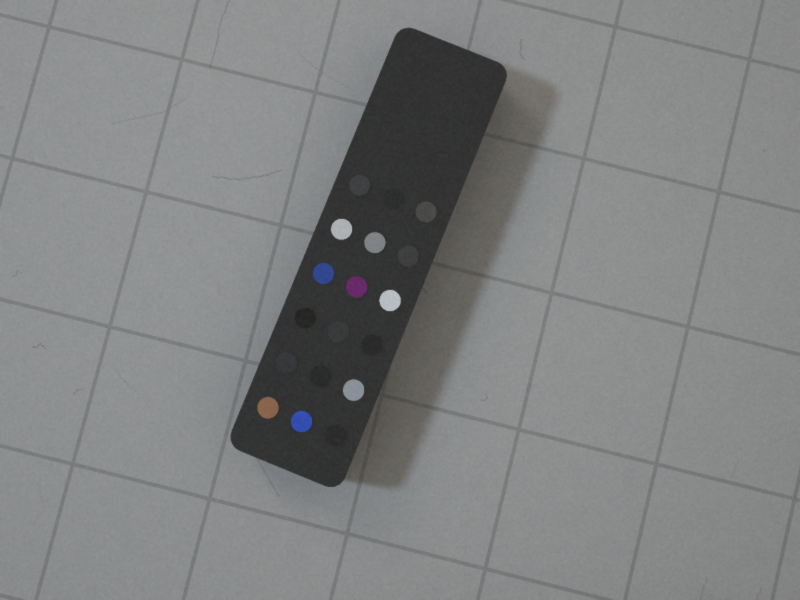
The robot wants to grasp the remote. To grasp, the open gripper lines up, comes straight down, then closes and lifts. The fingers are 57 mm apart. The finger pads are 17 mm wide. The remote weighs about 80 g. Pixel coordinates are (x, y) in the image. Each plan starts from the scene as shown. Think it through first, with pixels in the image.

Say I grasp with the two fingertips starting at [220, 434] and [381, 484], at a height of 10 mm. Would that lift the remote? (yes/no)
Way in: clear.
The fingers overlap it by 6 mm from their tips.
Width at the pads: 40 mm
Once gripped, the pads press on it head-on.
Weight: about 80 g
Center of mass: [371, 256], 72 mm horizontally from the middle of where it's gripped
The pads can hold that.
Answer: yes

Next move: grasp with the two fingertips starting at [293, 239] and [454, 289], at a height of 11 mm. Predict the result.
Way in: clear.
The fingers overlap it by 5 mm from their tips.
Width at the pads: 41 mm
Once gripped, the pads press on it head-on.
Weight: about 80 g
Center of mass: [371, 256], 2 mm horizontally from the middle of where it's gripped
The pads can hold that.
Answer: It's held firmly, and lifts cleanly.

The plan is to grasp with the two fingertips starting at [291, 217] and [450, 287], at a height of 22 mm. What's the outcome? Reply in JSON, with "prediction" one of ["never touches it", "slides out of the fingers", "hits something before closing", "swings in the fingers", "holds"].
Way in: clear.
Between the pads: nothing. They close 6 mm short of it.
Answer: {"prediction": "never touches it"}
